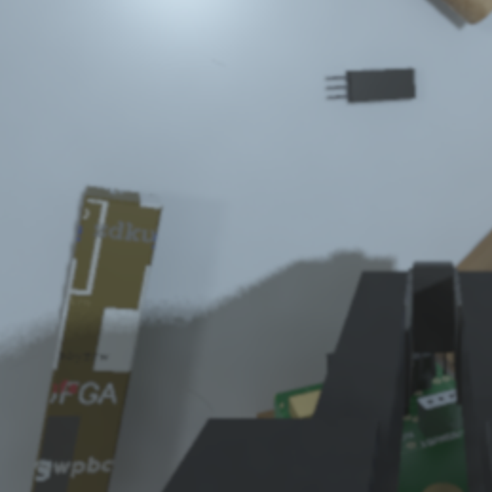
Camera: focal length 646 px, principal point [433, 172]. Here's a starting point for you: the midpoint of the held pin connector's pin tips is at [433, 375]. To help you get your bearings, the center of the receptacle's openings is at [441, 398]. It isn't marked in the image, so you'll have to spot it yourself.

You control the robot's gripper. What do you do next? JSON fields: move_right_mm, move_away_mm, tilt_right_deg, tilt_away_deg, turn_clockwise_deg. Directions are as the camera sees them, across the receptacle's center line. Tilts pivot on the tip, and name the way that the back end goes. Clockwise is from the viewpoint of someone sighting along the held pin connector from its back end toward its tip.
{"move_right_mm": 1.8, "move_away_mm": -3.6, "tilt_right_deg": -1, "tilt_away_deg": -1, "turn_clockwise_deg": -26}

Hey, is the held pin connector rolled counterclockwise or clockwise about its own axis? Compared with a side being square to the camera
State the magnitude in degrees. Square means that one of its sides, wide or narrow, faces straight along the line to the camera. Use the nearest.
Hard to tell from this view: probably between 20.0° clockwise and 11.0° counterclockwise. I'd look again from closer, or from another side.

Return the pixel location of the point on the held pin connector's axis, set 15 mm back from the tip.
[433, 308]

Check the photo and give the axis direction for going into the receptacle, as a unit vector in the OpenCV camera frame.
[0.01, 0.98, 0.18]

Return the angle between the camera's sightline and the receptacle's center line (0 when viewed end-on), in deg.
60.3

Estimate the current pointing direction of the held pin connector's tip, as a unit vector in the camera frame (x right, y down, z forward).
[0.00, 0.99, 0.16]

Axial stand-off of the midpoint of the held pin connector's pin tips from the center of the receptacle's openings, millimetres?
4 mm

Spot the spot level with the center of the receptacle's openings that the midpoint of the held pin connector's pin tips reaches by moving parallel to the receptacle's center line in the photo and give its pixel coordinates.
[433, 390]
